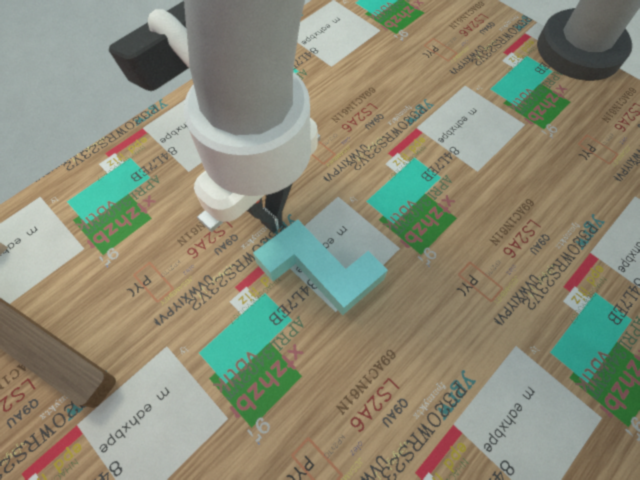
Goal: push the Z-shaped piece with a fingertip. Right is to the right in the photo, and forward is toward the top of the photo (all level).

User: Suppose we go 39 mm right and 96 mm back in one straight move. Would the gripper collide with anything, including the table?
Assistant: Yes
